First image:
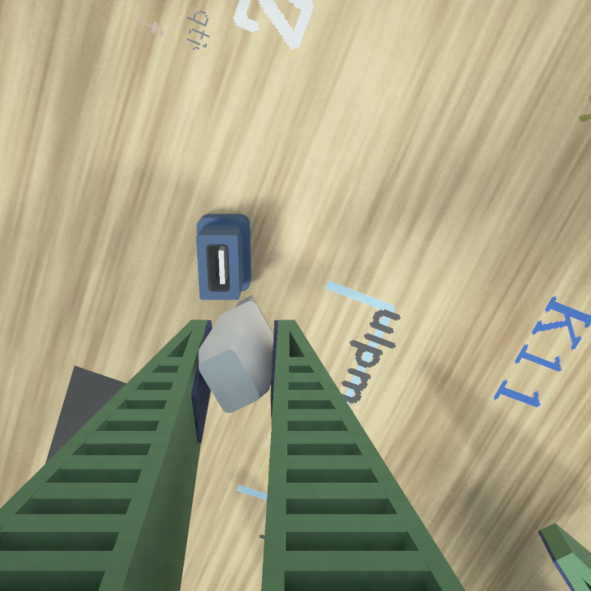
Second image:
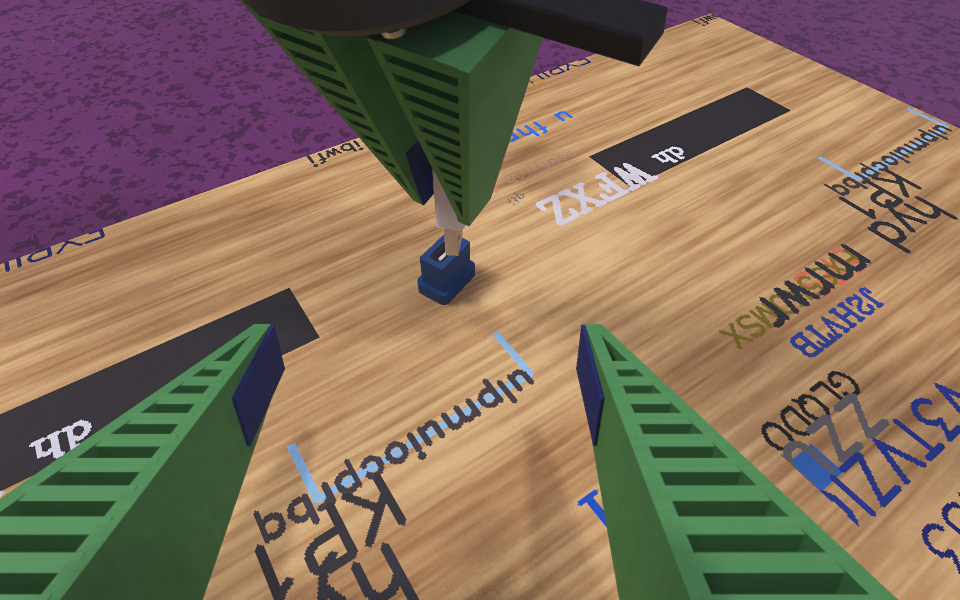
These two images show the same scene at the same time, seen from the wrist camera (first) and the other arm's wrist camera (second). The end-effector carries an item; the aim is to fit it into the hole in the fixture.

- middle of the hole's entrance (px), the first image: (218, 268)
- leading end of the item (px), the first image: (256, 318)
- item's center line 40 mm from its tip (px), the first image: (229, 380)
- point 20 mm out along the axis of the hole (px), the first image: (207, 292)
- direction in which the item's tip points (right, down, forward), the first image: [0.06, -0.26, 0.96]
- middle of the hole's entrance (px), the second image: (445, 249)
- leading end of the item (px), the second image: (454, 245)
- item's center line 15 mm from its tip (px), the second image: (452, 210)
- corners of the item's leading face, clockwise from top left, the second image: (450, 234), (462, 235), (458, 256), (445, 255)
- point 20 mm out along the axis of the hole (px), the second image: (442, 210)
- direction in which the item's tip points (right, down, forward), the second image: [0.00, 0.72, 0.69]
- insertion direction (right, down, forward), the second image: [0.00, 0.65, 0.76]
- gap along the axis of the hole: 15.5 mm
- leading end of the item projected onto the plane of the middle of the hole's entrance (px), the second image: (455, 275)
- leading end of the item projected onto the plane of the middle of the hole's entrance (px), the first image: (259, 297)
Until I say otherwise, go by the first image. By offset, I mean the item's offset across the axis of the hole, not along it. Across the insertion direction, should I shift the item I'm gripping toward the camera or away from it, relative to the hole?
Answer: I should shift it toward the camera.
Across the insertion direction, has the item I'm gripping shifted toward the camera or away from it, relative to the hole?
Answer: It has shifted away from the camera.
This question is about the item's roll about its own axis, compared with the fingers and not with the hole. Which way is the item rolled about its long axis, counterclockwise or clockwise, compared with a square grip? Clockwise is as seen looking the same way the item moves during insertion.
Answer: counterclockwise
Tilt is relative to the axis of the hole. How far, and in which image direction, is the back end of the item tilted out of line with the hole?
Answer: 5° to the left
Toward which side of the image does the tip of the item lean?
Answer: Right
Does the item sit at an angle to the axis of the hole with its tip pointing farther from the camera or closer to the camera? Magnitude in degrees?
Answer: farther, 4°
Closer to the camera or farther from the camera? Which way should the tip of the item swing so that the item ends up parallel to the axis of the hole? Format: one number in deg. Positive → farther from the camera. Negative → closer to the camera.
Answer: -4
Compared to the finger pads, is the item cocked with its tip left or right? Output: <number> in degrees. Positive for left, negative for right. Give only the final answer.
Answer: -3
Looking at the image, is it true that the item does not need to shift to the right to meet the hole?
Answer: Yes
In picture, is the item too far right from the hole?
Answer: Yes
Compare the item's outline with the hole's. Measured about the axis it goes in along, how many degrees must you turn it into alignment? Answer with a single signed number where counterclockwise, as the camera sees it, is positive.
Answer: -28 degrees
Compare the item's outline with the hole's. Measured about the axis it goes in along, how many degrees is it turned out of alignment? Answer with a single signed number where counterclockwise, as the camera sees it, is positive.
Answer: +28 degrees
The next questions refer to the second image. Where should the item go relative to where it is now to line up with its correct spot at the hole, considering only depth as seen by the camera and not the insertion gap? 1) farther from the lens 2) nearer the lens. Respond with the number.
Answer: 1
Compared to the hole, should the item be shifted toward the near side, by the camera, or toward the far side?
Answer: Toward the far side, 13.9 mm.
